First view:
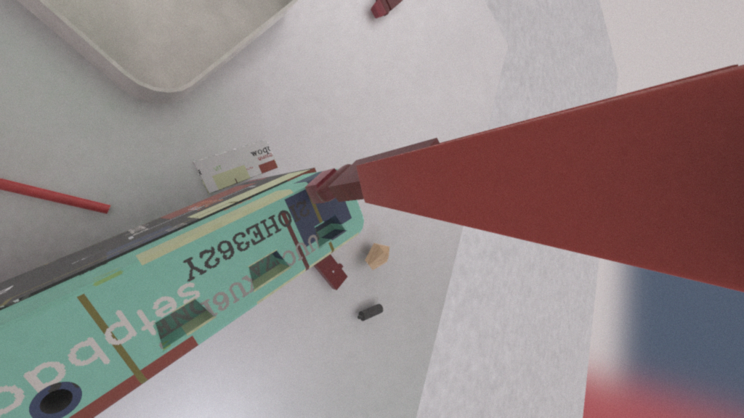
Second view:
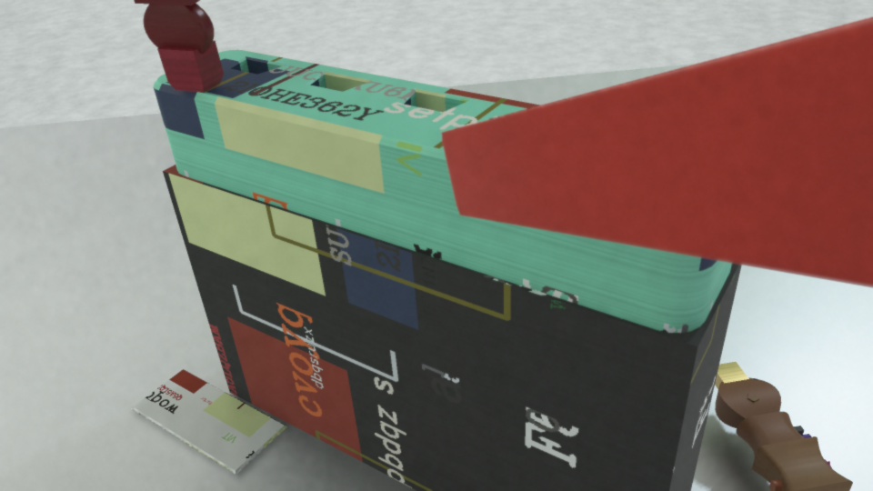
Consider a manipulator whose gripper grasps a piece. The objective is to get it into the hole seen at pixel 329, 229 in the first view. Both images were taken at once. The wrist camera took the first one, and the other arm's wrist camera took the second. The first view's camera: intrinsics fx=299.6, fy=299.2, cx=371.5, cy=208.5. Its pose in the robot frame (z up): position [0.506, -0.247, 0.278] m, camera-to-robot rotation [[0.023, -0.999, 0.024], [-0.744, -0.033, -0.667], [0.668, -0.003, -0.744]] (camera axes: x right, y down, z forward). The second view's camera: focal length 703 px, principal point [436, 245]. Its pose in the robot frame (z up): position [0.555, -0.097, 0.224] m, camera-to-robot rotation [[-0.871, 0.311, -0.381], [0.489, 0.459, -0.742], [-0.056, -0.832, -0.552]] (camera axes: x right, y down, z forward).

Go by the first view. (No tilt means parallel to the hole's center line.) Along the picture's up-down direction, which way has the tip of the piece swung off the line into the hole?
Downward
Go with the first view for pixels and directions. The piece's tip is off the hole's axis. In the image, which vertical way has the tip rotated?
Down
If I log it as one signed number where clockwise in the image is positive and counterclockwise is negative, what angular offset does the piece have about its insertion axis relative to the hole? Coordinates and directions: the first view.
-14.8°
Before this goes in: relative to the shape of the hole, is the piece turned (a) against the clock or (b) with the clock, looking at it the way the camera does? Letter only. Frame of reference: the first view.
a
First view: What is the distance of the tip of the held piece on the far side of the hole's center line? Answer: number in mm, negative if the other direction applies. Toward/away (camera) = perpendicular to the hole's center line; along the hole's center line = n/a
-8.3
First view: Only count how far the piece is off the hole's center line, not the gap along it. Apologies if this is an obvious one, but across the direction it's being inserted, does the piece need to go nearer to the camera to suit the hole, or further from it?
further
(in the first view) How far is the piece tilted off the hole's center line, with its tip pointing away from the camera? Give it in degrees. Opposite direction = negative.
2.1
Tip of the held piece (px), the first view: [316, 186]
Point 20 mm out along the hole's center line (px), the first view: [353, 231]
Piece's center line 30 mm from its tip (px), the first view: [350, 179]
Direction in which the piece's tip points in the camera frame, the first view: [-0.64, 0.04, 0.77]
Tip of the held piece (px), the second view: [196, 86]
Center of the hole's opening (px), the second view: [254, 65]
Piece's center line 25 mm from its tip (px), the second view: [173, 9]
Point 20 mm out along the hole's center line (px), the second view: [242, 6]
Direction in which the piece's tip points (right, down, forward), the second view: [0.07, 0.80, 0.59]
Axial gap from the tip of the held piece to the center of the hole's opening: 0.4 mm
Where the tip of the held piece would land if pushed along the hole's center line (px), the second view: [196, 87]
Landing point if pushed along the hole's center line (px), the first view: [315, 186]
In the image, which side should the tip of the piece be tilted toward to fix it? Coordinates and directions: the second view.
Left
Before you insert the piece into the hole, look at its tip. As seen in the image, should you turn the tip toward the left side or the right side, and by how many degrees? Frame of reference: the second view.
The left side, 1.7 degrees
